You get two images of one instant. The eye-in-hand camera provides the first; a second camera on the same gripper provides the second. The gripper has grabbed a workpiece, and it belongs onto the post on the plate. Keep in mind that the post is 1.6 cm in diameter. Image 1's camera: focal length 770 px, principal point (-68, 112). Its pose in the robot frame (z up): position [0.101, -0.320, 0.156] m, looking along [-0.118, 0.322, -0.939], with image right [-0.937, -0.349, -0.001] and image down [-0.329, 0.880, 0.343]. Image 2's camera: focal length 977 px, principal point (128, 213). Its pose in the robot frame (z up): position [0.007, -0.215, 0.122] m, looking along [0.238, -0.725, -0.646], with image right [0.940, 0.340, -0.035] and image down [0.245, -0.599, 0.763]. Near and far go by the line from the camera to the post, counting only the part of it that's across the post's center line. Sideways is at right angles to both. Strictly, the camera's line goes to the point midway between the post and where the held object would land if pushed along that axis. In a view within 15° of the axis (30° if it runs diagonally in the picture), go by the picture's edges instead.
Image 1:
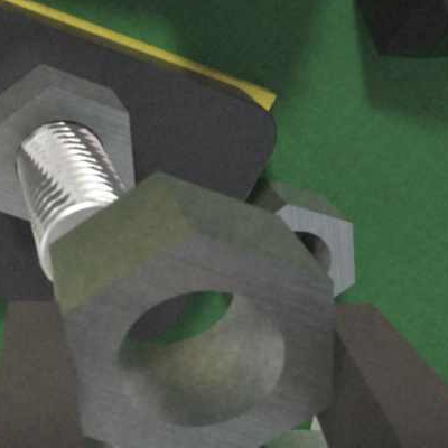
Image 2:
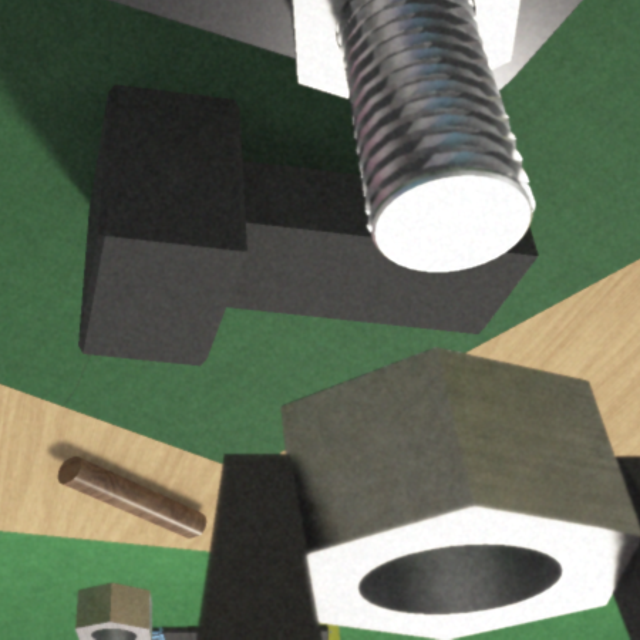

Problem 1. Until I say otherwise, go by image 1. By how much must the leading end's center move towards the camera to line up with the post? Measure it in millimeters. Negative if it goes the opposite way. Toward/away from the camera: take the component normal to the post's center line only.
-4.3
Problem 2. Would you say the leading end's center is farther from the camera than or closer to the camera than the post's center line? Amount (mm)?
closer, 4.3 mm
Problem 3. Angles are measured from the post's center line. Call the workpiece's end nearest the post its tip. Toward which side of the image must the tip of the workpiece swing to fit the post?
Left
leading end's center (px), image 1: (165, 284)
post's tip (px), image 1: (94, 251)
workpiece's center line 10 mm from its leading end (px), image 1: (189, 338)
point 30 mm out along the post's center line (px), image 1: (150, 397)
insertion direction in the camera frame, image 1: [0.00, -0.34, 0.94]
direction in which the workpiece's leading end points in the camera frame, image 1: [0.03, -0.35, 0.94]
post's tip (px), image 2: (451, 226)
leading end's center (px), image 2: (426, 432)
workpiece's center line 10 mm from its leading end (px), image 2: (449, 539)
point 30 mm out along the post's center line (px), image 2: (520, 521)
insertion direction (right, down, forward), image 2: [0.03, -0.76, 0.65]
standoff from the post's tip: 18.9 mm
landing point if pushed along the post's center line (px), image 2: (396, 266)
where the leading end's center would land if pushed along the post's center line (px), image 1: (127, 209)
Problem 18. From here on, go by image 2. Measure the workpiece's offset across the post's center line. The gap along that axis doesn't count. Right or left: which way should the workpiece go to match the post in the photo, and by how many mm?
Right, 6.0 mm
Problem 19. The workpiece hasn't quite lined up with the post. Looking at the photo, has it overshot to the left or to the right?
It has overshot to the left.
